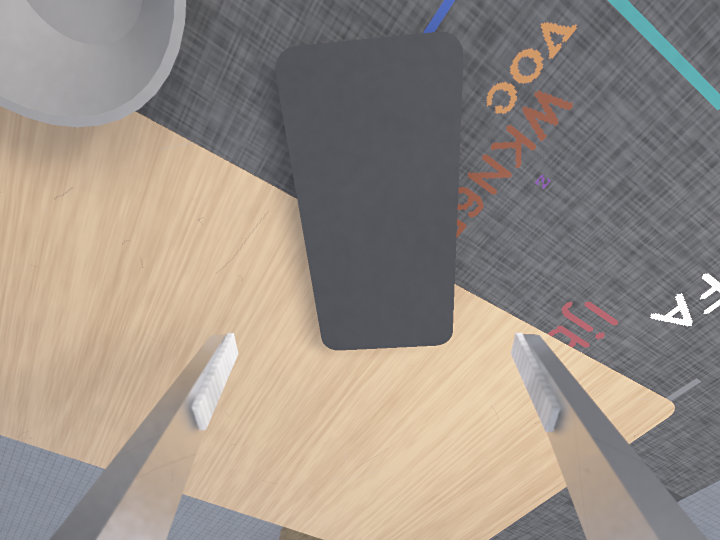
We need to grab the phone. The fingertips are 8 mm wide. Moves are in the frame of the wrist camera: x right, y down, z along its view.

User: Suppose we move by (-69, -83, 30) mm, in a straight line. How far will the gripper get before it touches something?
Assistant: About 95 mm
